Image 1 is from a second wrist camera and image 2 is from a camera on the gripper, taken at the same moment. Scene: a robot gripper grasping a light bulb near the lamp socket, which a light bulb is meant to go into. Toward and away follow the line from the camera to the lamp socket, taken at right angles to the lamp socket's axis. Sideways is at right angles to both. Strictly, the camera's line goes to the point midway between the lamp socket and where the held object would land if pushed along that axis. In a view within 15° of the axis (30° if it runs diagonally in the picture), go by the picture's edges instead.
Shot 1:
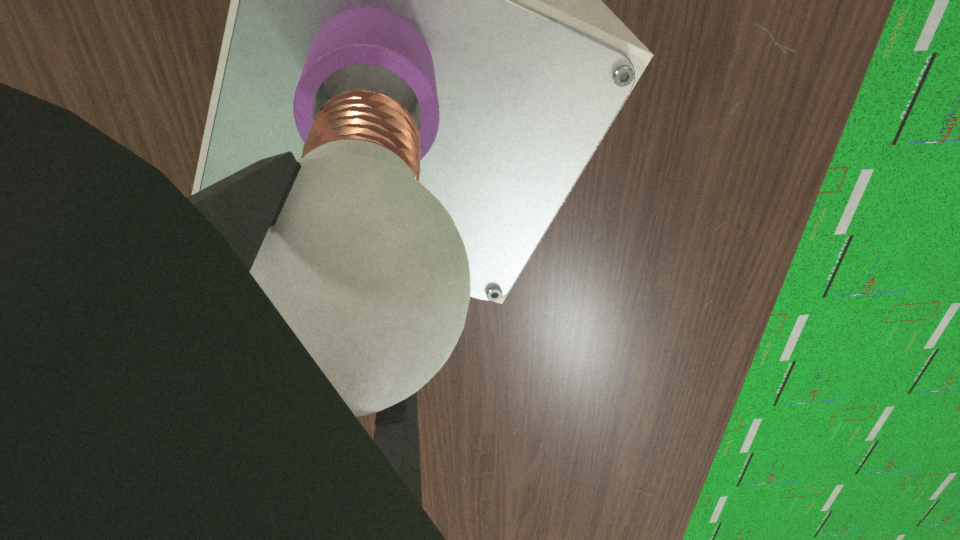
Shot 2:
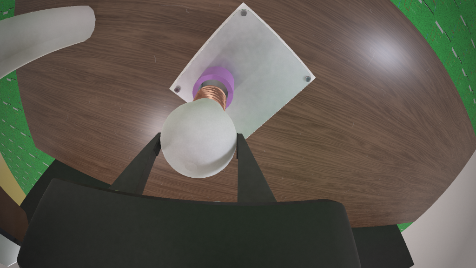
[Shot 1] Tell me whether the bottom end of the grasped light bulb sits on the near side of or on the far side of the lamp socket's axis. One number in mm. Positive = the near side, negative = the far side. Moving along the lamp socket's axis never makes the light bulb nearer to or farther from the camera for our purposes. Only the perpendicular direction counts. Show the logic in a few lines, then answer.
Shot 1: leading end at (366,138), lamp socket at (367,117)
Shot 2: leading end at (211,99), lamp socket at (212,94)
Let g be the gap along the axis, d the offset away from shot 1's camera, and s the offset to the right in shot 1
s ≈ 0.2 mm
In shot 1 it looks 5.0 mm out along the axis: 0.41 g + 0.91 d = 5.0
In shot 2 it looks 0.4 mm across the axis (right is positive): 0.99 d + 0.12 s = 0.4
Solving: g = 11.4 mm, d = 0.4 mm
=> -0.4
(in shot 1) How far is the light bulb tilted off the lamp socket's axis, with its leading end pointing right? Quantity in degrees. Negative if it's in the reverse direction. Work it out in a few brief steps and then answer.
Leading end at (366,138)
50 mm back along its center line: (343,270)
If it were straight, that would be at (354,267)
The difference has a component of 10.5 px left
At about 5.88 px/mm, that's 10.5 / 5.88 = 1.8 mm
Its back end leans asin(1.8 / 50) = 2° that way, so its leading end points right
=> 2
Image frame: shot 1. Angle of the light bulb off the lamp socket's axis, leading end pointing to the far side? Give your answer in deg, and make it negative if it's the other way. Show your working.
Leading end at (366,138)
50 mm back along its center line: (343,270)
If it were straight, that would be at (354,267)
The difference has a component of 4.2 px to the far side
At about 4.51 px/mm, that's 4.2 / 4.51 = 0.9 mm
Its back end leans asin(0.9 / 50) = 1° that way, so its leading end points to the near side
=> -1
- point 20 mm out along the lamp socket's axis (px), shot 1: (364,154)
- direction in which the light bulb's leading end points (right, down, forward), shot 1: [-0.07, -0.63, 0.78]
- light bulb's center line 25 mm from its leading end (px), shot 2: (206,114)
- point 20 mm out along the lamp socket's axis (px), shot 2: (209,103)
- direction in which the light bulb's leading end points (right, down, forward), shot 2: [0.01, -0.58, 0.81]
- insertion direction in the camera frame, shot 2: [0.01, -0.55, 0.83]
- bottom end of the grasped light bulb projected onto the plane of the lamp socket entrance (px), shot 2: (213,94)
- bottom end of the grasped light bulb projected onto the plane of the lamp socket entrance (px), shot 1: (368,118)
